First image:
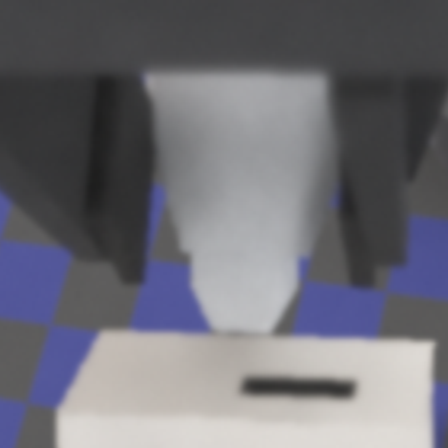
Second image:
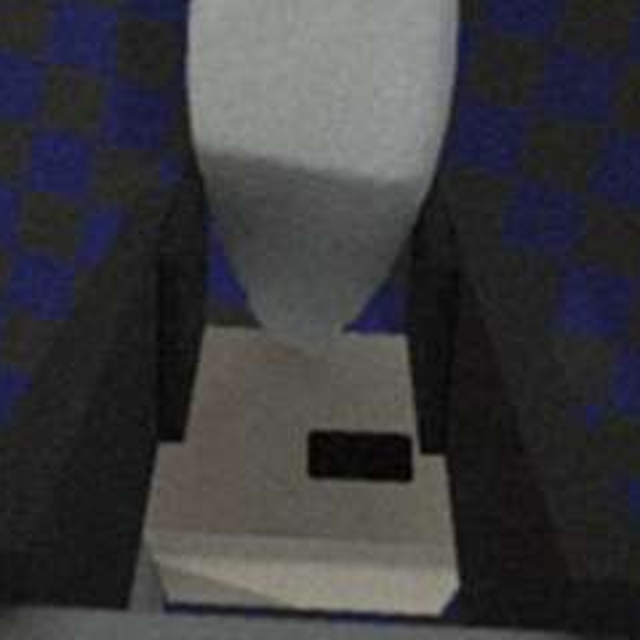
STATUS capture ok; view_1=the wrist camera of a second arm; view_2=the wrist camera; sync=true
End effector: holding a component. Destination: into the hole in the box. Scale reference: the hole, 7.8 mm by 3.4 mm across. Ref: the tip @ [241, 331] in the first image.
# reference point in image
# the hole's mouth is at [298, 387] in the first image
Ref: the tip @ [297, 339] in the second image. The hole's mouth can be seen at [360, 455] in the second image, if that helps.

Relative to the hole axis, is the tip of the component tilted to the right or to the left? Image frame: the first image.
left
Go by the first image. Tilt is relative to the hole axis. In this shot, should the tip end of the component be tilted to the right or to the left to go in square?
It should be tilted to the right.
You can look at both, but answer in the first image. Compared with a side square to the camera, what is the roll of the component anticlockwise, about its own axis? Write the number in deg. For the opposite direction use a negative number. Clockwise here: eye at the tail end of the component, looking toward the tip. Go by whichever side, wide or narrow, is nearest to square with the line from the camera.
-29
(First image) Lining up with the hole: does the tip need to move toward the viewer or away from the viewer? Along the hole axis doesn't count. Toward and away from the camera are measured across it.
toward
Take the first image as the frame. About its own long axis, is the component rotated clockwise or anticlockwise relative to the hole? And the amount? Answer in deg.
22 deg clockwise
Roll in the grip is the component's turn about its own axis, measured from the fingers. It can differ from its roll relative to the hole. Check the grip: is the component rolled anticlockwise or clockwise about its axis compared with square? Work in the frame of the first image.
clockwise
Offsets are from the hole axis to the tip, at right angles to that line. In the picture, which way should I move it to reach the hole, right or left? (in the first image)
right
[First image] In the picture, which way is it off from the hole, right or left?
left
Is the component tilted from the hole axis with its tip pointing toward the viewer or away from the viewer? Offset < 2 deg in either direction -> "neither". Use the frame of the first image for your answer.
toward
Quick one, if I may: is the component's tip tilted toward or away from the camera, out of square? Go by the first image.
Toward
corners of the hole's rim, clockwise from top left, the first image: [245, 375], [356, 379], [353, 399], [239, 394]
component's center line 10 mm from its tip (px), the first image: [248, 196]
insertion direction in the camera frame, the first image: [0.01, 0.97, 0.22]
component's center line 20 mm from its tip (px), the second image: [312, 146]
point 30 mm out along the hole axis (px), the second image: [395, 305]
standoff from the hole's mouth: 0.7 mm
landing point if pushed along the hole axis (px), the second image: [297, 342]
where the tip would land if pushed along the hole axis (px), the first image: [241, 339]
